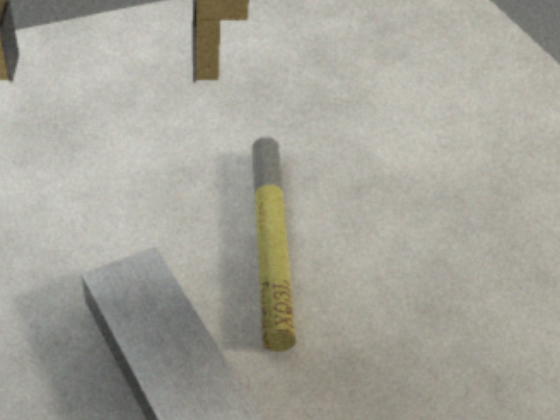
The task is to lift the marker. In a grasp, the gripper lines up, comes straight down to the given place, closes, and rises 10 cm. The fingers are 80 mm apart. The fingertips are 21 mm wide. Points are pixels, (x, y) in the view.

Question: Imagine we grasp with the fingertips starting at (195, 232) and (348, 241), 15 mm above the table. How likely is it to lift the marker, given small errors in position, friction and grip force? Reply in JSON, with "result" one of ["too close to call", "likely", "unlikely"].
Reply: {"result": "unlikely"}
